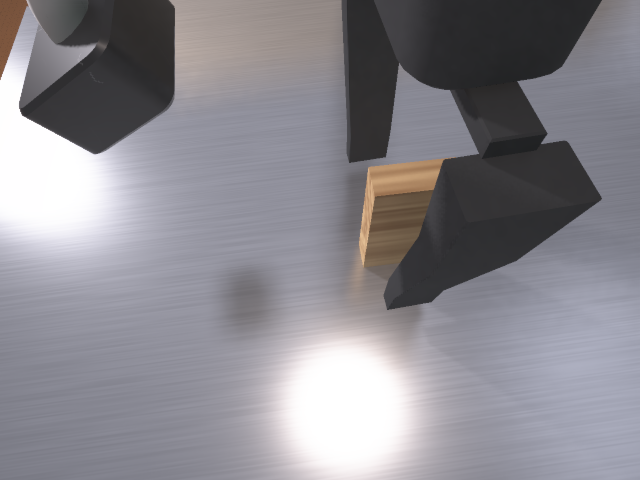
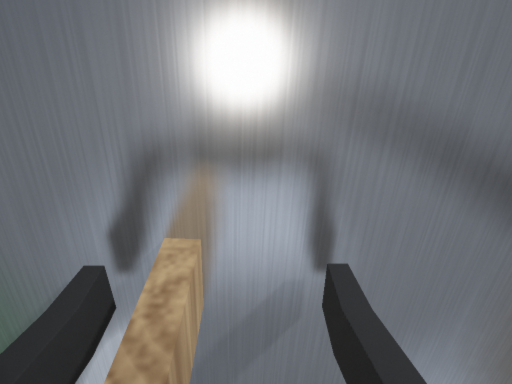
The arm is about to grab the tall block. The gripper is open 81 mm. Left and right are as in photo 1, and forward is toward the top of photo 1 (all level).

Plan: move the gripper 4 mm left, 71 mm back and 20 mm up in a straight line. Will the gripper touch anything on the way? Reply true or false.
true
